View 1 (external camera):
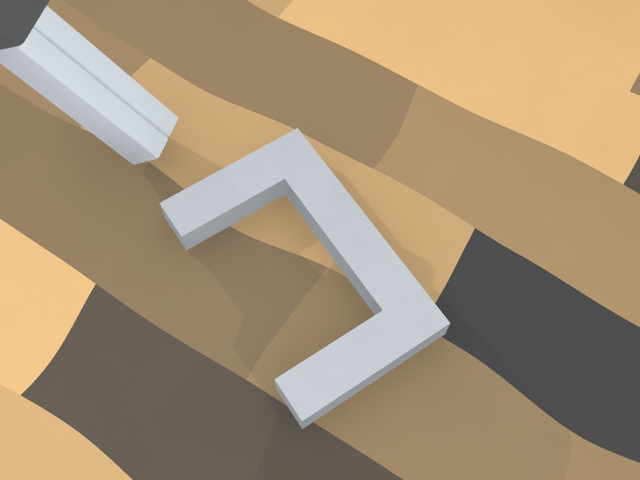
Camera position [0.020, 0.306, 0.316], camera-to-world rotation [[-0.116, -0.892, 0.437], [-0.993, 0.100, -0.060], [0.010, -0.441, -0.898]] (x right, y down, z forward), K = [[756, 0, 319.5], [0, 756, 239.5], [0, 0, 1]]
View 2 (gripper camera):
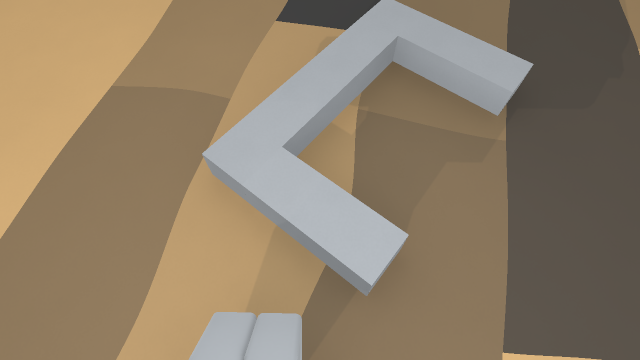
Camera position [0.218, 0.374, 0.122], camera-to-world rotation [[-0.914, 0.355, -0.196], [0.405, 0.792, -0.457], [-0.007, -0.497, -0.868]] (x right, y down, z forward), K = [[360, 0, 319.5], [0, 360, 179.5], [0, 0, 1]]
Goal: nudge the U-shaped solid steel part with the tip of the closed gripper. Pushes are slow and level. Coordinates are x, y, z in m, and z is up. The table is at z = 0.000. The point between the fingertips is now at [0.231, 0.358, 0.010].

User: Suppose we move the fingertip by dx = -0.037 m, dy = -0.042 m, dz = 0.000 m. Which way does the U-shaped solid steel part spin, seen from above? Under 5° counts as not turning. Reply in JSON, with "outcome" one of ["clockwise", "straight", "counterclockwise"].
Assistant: {"outcome": "straight"}

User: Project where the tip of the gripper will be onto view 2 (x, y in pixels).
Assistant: [317, 183]

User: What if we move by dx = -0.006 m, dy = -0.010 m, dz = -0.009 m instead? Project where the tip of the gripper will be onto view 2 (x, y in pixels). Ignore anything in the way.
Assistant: [270, 309]

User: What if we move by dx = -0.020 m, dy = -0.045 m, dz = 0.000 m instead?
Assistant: [270, 195]
